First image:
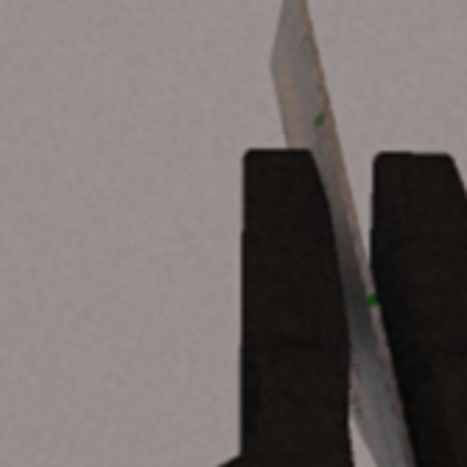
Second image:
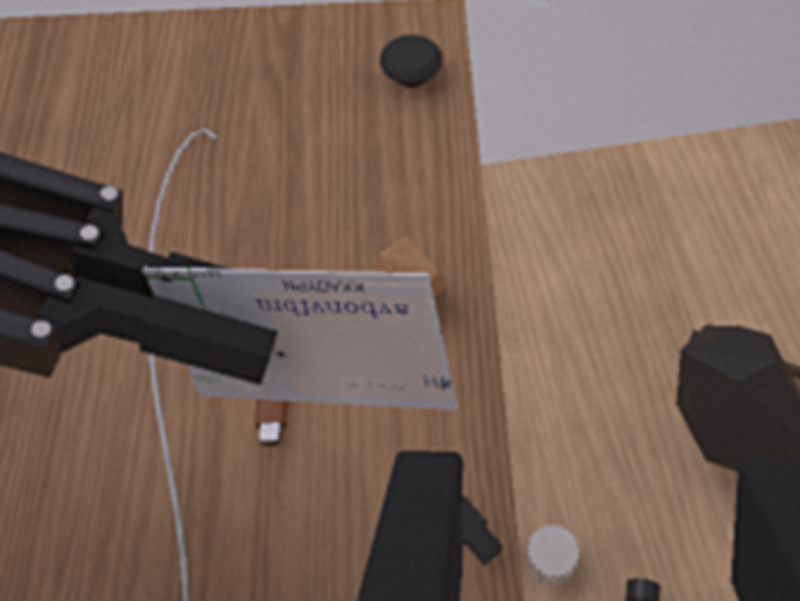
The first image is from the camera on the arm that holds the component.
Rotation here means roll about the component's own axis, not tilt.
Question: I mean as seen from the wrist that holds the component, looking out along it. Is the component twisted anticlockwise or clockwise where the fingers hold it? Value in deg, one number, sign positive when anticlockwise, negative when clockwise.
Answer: 13
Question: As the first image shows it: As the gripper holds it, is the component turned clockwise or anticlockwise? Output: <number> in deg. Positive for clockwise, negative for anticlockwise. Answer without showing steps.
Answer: -13
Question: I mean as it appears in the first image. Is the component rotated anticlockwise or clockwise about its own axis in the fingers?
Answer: anticlockwise
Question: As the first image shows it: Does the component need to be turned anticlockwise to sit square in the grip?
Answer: no
